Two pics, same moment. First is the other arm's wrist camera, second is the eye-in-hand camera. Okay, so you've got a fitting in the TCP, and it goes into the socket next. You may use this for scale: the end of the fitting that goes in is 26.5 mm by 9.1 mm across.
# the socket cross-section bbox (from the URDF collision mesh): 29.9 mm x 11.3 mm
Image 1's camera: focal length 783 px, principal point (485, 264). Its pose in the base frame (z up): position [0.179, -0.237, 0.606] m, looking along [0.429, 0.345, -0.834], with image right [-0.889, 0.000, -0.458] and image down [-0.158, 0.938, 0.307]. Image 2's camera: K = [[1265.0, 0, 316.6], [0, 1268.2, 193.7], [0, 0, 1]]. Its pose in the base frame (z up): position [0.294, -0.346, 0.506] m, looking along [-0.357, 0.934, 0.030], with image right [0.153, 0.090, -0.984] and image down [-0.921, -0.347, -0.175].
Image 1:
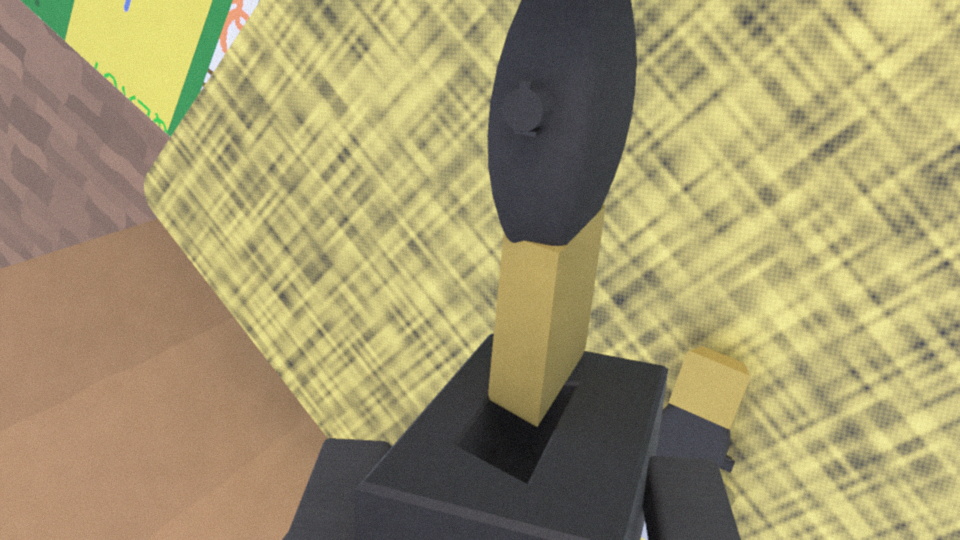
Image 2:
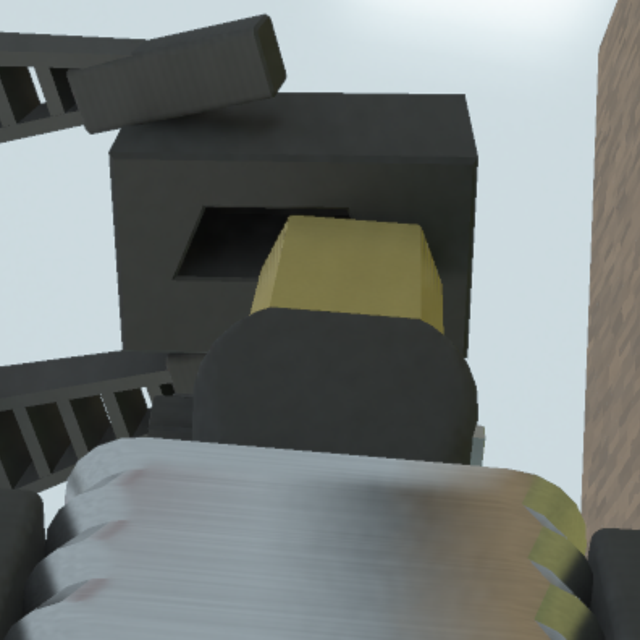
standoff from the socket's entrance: 0.8 mm
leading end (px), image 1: (535, 380)
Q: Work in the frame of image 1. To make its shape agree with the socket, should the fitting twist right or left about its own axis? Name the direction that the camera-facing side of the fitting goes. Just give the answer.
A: right
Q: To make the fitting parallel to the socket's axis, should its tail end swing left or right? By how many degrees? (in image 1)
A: 1 deg left
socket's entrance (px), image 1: (517, 418)
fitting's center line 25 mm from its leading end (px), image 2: (343, 337)
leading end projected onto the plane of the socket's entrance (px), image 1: (535, 385)
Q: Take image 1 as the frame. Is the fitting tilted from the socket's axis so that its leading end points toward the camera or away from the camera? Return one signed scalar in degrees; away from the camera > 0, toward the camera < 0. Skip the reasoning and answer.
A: 3
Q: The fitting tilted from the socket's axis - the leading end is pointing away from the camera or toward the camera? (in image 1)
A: away
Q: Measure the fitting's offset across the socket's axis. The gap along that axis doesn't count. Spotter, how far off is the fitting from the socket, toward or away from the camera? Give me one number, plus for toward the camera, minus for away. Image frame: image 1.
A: -11.0 mm
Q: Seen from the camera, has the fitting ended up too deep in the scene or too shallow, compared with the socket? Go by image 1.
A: Too deep
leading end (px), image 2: (353, 246)
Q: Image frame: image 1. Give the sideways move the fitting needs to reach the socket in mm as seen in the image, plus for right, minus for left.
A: -2.3 mm
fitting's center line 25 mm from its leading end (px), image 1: (553, 231)
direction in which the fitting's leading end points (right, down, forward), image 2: [0.08, -0.42, 0.90]
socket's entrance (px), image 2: (276, 244)
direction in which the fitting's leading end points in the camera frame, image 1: [-0.08, 0.93, 0.36]
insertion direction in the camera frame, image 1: [-0.06, 0.95, 0.31]
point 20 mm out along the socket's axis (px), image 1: (528, 289)
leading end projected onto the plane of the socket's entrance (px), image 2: (353, 244)
